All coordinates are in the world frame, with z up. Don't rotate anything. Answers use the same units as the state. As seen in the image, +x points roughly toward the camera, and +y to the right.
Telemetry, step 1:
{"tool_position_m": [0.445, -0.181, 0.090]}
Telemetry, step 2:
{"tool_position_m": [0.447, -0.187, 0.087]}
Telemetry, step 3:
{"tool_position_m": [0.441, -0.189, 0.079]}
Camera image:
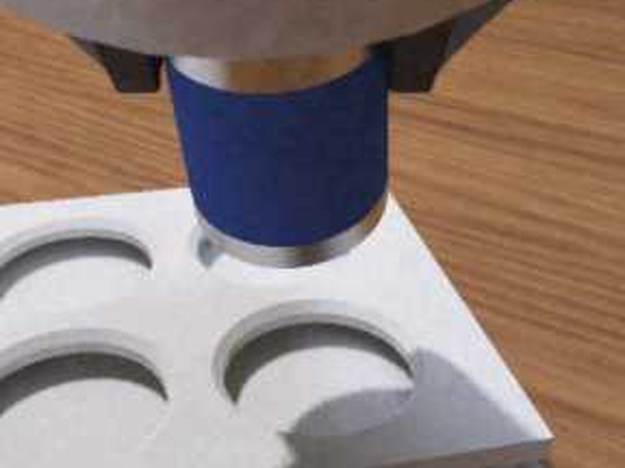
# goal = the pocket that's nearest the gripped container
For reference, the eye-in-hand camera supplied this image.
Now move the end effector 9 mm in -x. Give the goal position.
[0.432, -0.189, 0.079]
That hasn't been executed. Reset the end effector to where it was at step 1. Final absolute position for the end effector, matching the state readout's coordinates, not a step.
[0.445, -0.181, 0.090]
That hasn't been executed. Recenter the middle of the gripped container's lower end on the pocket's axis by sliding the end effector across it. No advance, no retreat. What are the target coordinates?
[0.444, -0.184, 0.079]
